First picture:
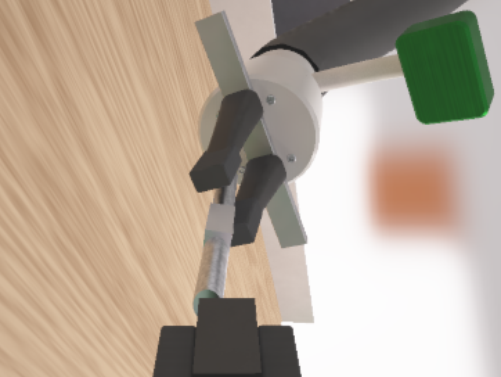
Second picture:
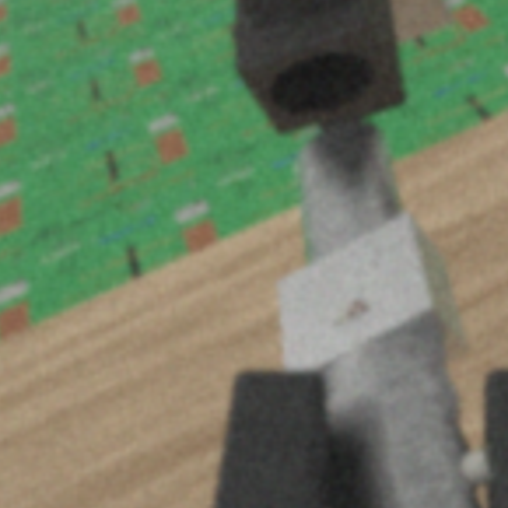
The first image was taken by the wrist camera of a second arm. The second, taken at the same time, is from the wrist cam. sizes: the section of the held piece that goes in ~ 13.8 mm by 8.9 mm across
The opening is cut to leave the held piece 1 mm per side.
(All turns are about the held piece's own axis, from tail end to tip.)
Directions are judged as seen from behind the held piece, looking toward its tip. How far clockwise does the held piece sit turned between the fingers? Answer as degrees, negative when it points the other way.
-29
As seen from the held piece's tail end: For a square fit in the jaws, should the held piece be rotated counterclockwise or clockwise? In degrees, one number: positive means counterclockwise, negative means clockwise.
-29
